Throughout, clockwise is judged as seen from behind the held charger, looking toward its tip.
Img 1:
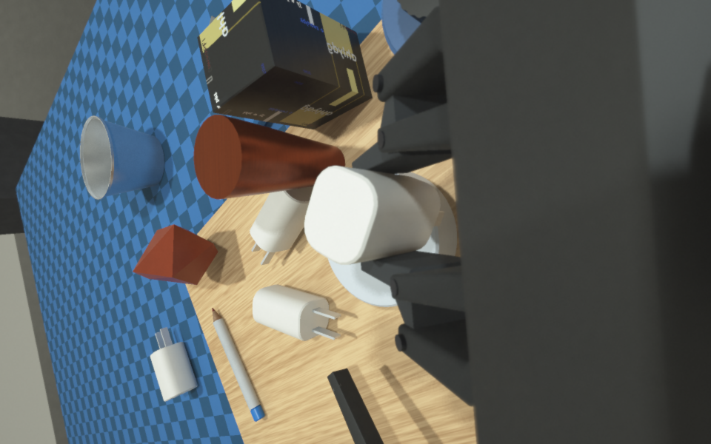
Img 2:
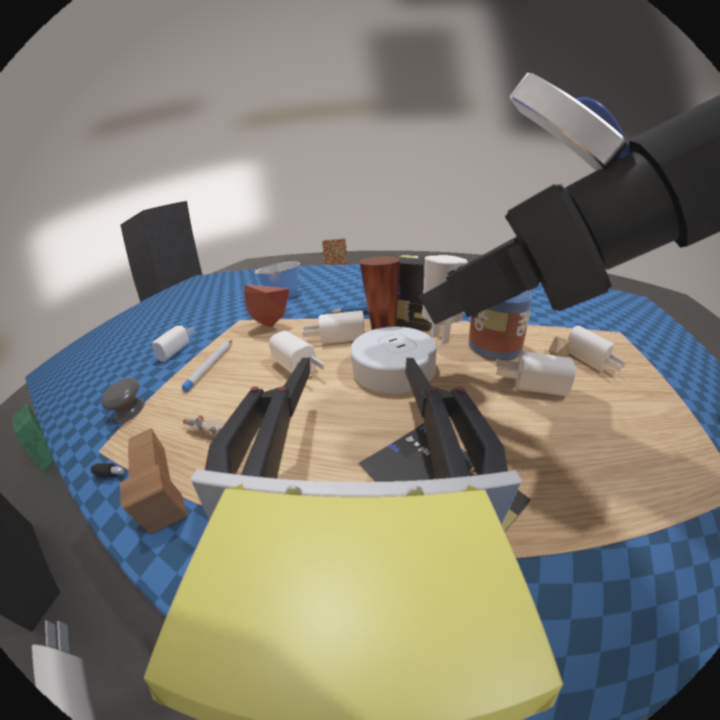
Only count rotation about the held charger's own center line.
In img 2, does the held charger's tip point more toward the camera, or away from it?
Away
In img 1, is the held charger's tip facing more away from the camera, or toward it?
Away
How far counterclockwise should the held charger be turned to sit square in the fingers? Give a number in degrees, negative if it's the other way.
26.3
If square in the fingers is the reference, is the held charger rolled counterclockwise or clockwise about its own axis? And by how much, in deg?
26.3 deg clockwise
